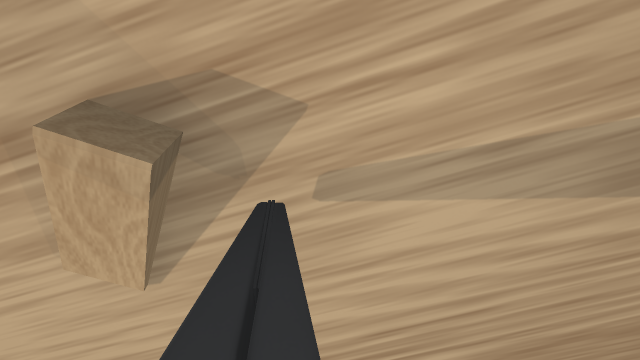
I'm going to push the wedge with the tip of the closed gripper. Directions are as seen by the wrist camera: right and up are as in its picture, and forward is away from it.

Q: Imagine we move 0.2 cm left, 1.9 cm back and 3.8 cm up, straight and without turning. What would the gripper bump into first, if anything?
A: Nothing

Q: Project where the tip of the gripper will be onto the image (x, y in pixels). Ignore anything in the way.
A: (251, 48)

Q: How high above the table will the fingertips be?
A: 0.9 cm

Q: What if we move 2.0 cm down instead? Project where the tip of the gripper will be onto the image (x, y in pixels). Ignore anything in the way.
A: (272, 286)
